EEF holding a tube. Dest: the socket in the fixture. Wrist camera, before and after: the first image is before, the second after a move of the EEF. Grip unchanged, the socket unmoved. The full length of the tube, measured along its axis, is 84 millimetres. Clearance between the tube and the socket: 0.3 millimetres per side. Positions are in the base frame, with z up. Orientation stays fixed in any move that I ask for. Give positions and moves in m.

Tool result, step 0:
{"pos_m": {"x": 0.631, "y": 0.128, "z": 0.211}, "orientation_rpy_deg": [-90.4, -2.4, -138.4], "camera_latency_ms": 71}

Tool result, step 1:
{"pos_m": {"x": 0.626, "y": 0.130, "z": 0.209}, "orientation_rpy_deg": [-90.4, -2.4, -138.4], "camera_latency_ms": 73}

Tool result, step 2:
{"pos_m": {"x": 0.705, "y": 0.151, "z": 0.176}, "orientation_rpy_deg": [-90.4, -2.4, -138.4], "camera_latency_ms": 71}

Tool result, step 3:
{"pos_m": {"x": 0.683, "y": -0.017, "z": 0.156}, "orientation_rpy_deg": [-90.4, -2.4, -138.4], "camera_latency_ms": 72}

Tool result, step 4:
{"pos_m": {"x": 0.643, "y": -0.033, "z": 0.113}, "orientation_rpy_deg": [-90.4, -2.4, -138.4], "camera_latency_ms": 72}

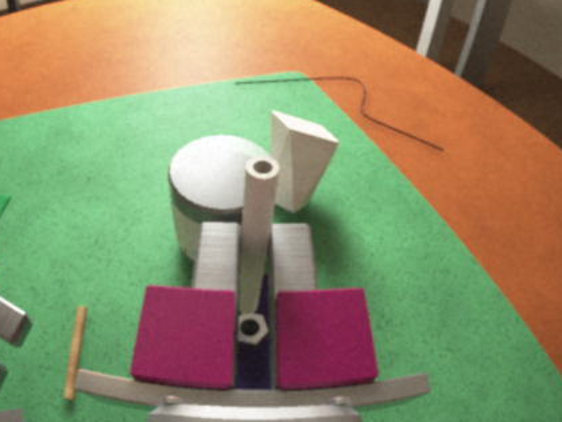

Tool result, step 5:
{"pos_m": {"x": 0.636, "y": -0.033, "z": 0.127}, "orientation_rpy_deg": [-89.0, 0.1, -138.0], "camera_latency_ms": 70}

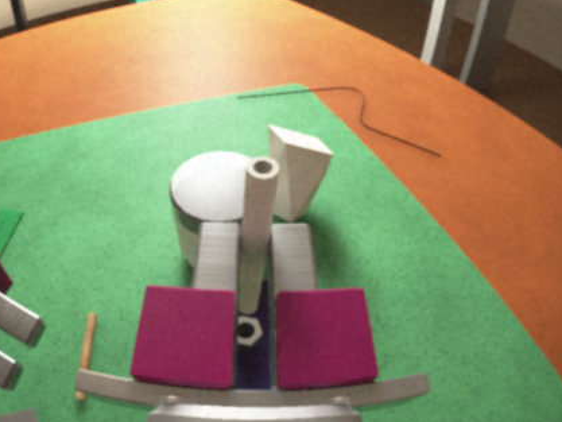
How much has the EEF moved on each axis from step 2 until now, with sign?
{"x": -0.069, "y": -0.184, "z": -0.049}

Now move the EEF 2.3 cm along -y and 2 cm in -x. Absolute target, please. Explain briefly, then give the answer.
Now at {"x": 0.636, "y": -0.033, "z": 0.127}
Move by {"x": -0.020, "y": -0.023, "z": 0.000}
x: 0.636 - 0.020 = 0.616
y: -0.033 - 0.023 = -0.056
z: 0.127 + 0.000 = 0.127
=> {"x": 0.616, "y": -0.056, "z": 0.127}
